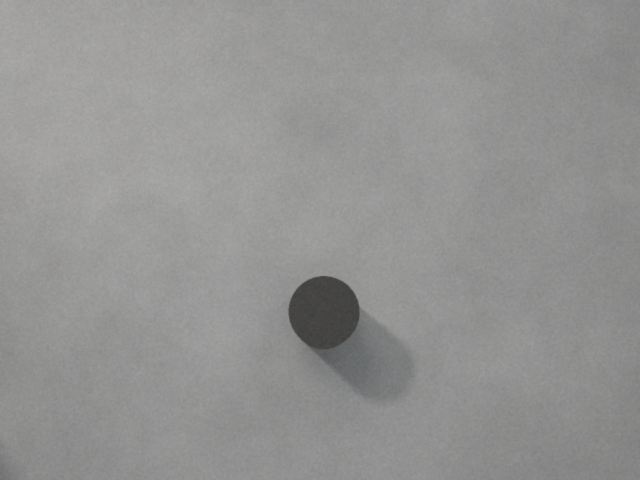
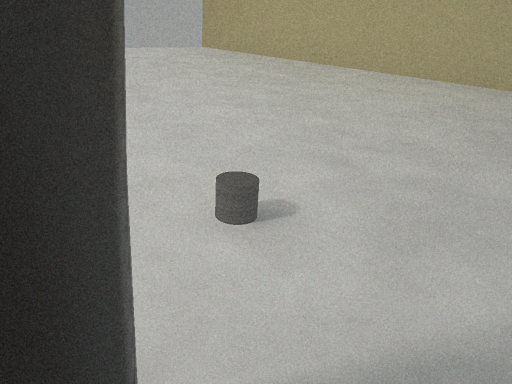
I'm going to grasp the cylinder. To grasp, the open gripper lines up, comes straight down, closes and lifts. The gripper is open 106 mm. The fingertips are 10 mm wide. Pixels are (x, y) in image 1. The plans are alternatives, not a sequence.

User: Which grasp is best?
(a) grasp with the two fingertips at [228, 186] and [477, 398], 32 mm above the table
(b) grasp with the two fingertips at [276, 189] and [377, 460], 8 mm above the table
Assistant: (b)
